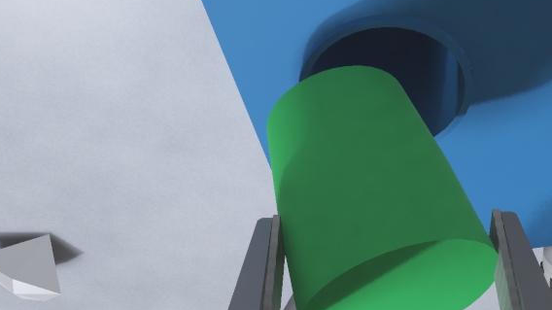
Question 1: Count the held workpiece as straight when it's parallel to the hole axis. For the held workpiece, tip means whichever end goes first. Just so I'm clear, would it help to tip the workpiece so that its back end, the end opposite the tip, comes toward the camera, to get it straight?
Yes
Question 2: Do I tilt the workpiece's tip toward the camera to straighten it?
No.
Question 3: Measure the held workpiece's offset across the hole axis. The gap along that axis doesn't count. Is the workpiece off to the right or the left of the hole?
It's off to the left.
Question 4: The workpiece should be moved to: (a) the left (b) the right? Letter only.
b
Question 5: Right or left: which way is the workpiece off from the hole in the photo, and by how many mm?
Left, 10.0 mm
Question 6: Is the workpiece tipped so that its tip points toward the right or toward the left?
Its tip points toward the left.
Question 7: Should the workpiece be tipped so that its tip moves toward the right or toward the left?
Its tip should move toward the right.
